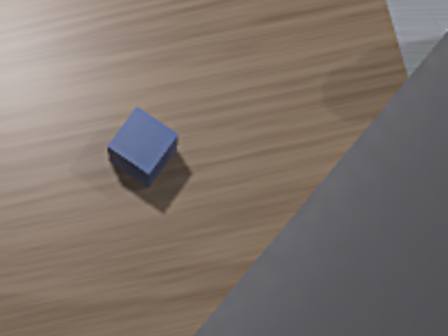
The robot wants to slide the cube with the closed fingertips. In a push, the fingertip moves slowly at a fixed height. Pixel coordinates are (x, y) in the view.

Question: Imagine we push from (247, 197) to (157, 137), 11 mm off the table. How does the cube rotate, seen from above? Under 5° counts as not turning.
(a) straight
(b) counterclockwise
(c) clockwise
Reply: b
